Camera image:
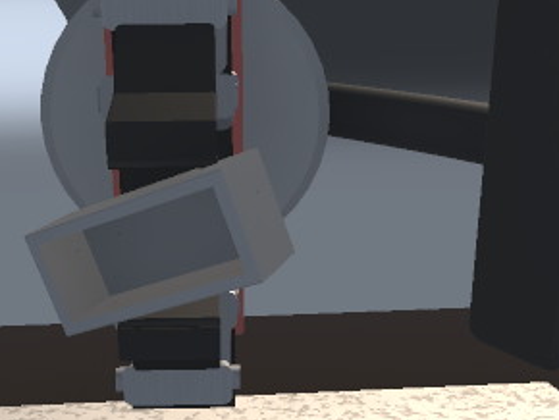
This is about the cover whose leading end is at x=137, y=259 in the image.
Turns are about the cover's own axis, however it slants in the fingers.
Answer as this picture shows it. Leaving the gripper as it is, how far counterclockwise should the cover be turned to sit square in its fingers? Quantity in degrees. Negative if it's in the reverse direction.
-21

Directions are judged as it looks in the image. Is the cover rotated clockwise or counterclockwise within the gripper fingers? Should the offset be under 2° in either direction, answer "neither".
counterclockwise

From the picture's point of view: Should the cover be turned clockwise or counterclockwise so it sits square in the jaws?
clockwise

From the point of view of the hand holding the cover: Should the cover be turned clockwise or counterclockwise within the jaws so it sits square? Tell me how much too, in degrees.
counterclockwise, 21°

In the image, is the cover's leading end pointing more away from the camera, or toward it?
toward
